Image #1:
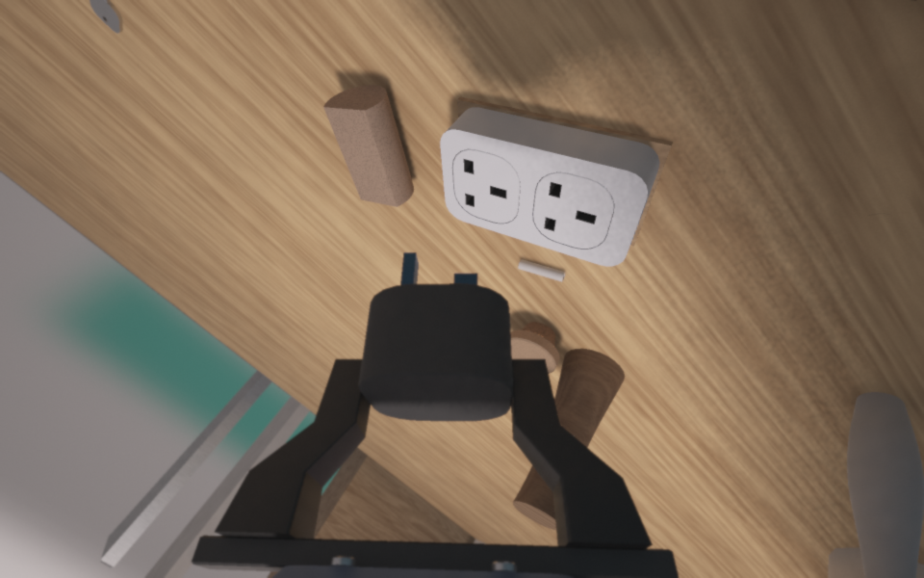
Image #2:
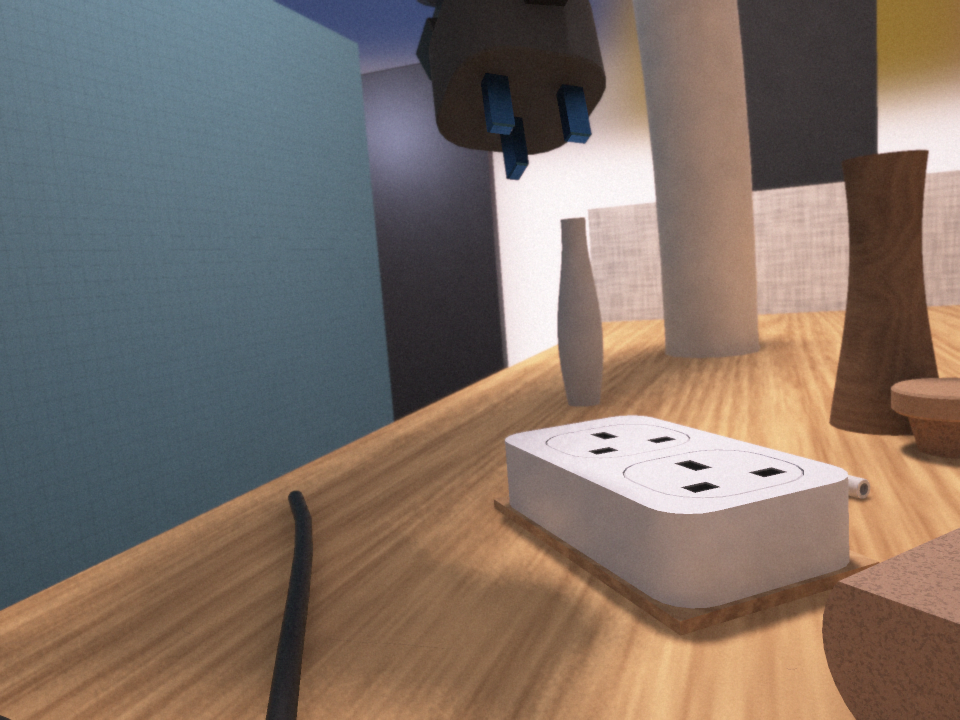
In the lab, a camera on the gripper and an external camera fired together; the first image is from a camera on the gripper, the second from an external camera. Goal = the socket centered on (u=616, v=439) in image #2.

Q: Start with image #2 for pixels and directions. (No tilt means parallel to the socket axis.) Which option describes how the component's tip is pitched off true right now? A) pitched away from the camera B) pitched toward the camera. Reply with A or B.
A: B

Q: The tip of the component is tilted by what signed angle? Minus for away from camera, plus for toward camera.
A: +27°

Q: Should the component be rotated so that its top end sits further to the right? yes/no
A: yes

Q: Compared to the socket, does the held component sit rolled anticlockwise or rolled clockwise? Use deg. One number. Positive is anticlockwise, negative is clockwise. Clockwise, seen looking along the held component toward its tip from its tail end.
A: -2

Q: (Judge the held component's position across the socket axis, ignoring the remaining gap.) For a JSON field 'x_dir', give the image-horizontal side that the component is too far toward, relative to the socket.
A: left

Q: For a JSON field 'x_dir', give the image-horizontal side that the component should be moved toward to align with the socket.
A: right

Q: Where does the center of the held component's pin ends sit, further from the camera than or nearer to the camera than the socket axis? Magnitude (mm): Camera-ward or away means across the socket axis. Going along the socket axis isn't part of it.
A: Nearer, 34.4 mm
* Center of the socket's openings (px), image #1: (570, 213)
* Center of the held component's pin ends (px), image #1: (443, 275)
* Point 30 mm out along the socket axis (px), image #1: (549, 252)
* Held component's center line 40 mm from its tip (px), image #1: (438, 390)
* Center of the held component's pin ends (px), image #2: (527, 156)
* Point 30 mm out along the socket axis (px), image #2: (611, 349)
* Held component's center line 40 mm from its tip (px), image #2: (510, 42)
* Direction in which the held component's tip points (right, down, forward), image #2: [0.10, 0.93, -0.34]
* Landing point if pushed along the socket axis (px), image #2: (548, 471)
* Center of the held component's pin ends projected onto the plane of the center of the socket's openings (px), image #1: (540, 140)
